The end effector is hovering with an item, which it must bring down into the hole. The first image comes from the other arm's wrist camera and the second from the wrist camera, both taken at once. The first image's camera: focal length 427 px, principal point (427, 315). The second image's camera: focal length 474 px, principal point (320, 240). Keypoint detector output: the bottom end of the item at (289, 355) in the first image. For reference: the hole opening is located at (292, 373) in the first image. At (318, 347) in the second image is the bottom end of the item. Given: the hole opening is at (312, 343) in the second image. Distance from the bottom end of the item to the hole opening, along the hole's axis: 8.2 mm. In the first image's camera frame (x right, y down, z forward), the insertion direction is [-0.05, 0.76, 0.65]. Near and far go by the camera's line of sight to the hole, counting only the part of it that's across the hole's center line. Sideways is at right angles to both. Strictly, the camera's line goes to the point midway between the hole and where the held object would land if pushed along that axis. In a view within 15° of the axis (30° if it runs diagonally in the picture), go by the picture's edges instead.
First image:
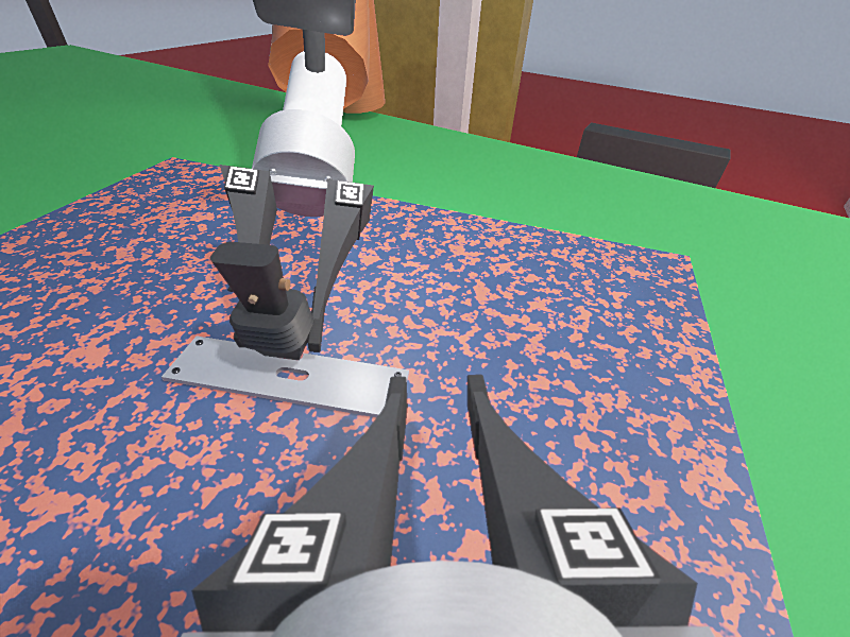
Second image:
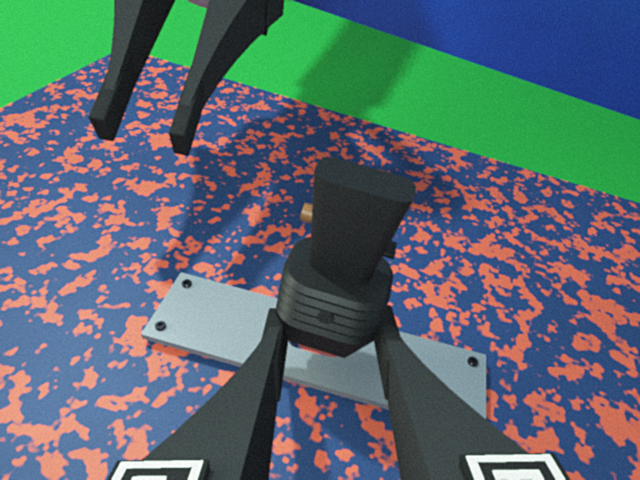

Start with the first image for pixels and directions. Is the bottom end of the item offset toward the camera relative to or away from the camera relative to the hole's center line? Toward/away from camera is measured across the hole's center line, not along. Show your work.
The first image: bottom at (289, 355), hole at (292, 373)
The second image: bottom at (318, 347), hole at (312, 343)
Let g be the gap along the axis, d the offset away from the first image's camera, and s the offset to the right in the first image
s ≈ 0.6 mm
In the first image it looks 10.8 mm out along the axis: 0.69 g + 0.73 d = 10.8
In the second image it looks -1.0 mm out along the axis: 0.56 g - 0.75 d - 0.36 s = -1.0
Solving: g = 8.1 mm, d = 7.1 mm
So: Away
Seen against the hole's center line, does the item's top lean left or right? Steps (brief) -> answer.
Bottom at (289, 355)
50 mm back along its center line: (261, 293)
If it were straight, that would be at (272, 285)
The difference has a component of 12.2 px left
At about 2.14 px/mm, that's 12.2 / 2.14 = 5.7 mm
Its top leans asin(5.7 / 50) = 7° that way, so its bottom points right
So: Left
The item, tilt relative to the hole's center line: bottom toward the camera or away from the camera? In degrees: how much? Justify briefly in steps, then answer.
Bottom at (289, 355)
50 mm back along its center line: (261, 293)
If it were straight, that would be at (272, 285)
The difference has a component of 4.8 px toward the camera
At about 1.18 px/mm, that's 4.8 / 1.18 = 4.1 mm
Its top leans asin(4.1 / 50) = 5° that way, so its bottom points away from the camera
So: Away, 5 deg
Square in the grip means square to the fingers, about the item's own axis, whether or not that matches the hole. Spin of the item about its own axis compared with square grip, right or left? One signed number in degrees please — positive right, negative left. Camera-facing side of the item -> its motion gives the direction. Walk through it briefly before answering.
Across its bottom, its midline runs from (275, 353) to (302, 356)
Square in the fingers, that would run from (274, 356) to (303, 354)
So it's rolled about 13° left
So: -13
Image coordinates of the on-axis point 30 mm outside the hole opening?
(283, 336)
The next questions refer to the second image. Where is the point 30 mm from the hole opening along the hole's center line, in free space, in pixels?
(319, 296)
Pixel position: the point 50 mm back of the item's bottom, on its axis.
(346, 245)
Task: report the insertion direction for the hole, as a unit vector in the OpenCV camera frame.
[-0.10, 0.72, 0.69]
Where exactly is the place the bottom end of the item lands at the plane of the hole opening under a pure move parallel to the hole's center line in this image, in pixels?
(316, 358)
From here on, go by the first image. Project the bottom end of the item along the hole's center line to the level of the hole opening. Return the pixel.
(291, 365)
